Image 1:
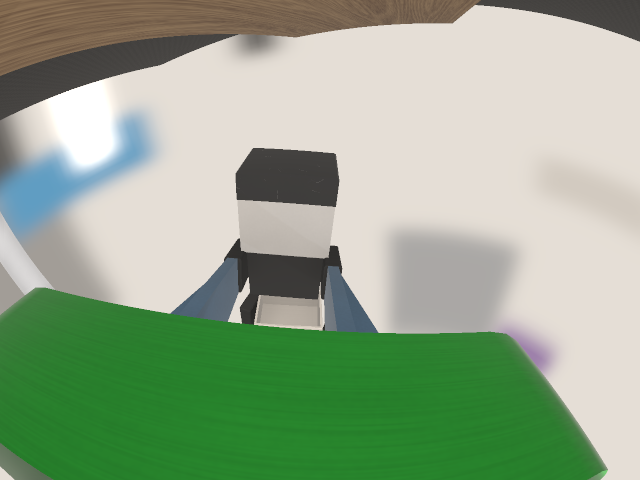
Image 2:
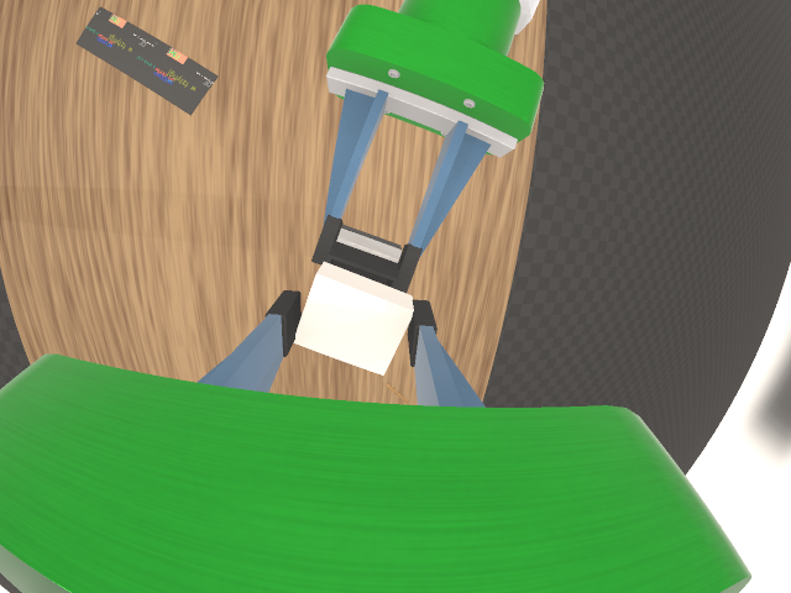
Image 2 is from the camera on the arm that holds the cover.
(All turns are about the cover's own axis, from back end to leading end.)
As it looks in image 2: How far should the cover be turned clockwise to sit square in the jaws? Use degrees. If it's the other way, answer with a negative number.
-18
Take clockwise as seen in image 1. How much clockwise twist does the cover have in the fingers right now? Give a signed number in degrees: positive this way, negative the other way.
-18
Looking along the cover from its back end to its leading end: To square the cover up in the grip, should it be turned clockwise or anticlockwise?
anticlockwise
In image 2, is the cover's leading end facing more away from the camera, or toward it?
away
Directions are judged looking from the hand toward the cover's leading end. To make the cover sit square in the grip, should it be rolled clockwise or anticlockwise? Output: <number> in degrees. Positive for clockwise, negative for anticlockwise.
-18
